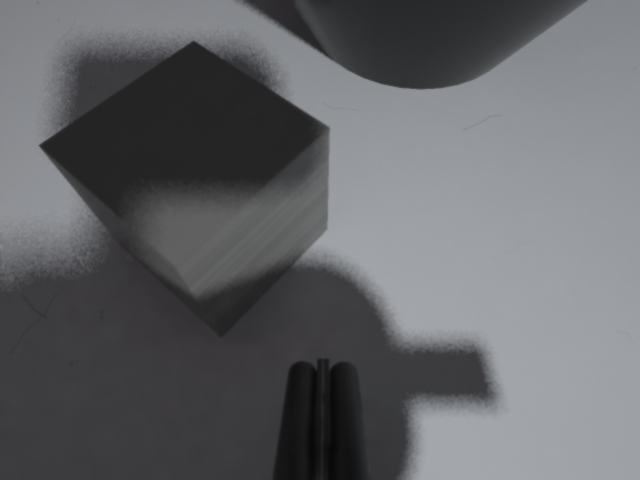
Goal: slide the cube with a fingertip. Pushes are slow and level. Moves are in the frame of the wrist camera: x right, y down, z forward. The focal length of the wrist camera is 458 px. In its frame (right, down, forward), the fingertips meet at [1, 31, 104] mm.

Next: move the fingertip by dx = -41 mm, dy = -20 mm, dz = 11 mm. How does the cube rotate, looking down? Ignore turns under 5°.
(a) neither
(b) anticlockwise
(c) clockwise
c
